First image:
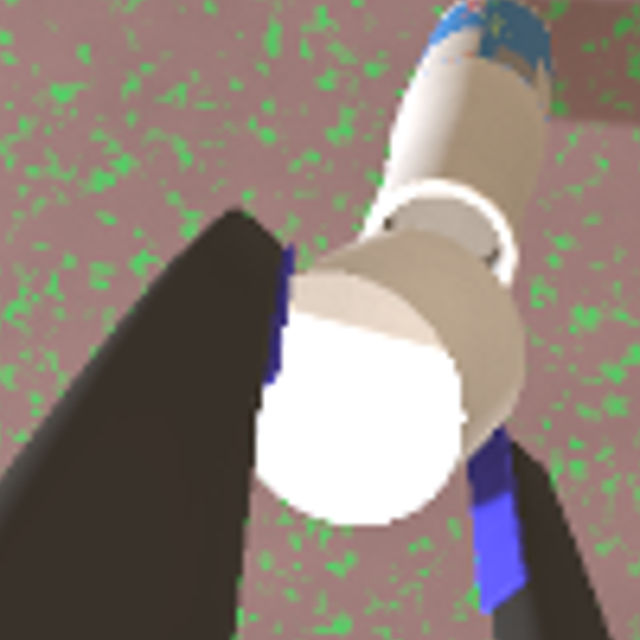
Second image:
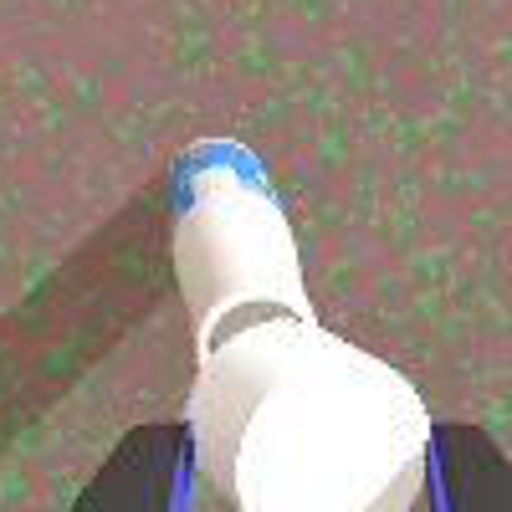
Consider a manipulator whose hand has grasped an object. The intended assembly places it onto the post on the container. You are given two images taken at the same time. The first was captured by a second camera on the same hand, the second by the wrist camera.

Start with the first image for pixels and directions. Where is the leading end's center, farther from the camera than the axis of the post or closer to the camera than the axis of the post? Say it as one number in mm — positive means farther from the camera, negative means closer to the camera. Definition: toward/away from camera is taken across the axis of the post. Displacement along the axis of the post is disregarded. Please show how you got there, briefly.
The first image: leading end at (414, 342), post at (438, 254)
The second image: leading end at (275, 411), post at (259, 348)
Let g be the gap along the axis, d the offset away from the first image's camera, and s the offset to the right in the first image
s ≈ -0.1 mm
In the first image it looks 9.9 mm out along the axis: 0.39 g + 0.92 d = 9.9
In the second image it looks 9.0 mm out along the axis: 0.39 g - 0.88 d + 0.29 s = 9.0
Solving: g = 24.2 mm, d = 0.5 mm
So: 0.5

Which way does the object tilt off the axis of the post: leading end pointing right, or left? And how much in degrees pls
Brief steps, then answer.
Leading end at (414, 342)
10 mm back along its center line: (378, 369)
If it were straight, that would be at (403, 383)
The difference has a component of 27.9 px left
At about 9.68 px/mm, that's 27.9 / 9.68 = 2.9 mm
Its rear end leans asin(2.9 / 10) = 17° that way, so its leading end points right
So: 17 degrees right
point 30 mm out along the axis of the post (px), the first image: (410, 360)
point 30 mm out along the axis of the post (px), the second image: (281, 432)
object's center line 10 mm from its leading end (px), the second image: (304, 434)
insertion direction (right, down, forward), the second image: [-0.14, -0.34, 0.93]
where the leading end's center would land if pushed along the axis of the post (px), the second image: (257, 345)
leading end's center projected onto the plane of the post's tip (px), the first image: (437, 258)

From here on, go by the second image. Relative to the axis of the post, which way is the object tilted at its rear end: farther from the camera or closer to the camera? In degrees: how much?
2 degrees closer

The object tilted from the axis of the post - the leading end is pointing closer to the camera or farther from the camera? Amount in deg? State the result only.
2 degrees farther
